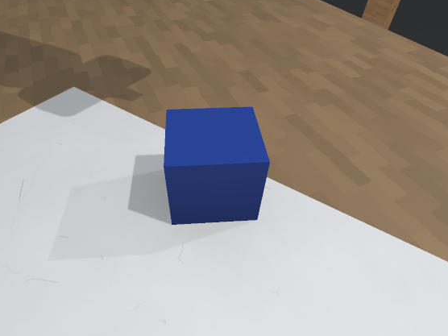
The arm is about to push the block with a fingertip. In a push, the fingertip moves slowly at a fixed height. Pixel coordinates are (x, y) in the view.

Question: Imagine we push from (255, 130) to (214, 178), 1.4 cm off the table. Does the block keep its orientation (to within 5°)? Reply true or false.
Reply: false
